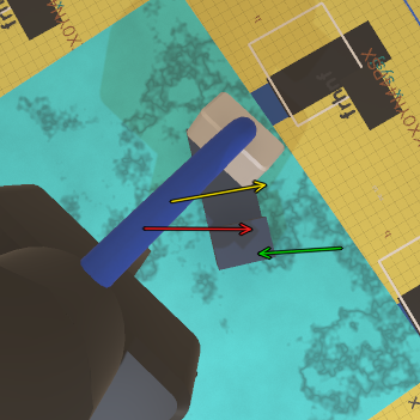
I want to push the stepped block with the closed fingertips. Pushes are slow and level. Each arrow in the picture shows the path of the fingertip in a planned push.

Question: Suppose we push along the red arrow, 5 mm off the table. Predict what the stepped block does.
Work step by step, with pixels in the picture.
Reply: The push goes from (144, 228) to (250, 229).
In the picture, it goes mostly right.
The center of mass is at (231, 207).
The push's line passes below the center of mass.
Pushing right, below the center of mass, turns it counterclockwise.
Answer: It slides, and turns counterclockwise by about 35° (seen from above).
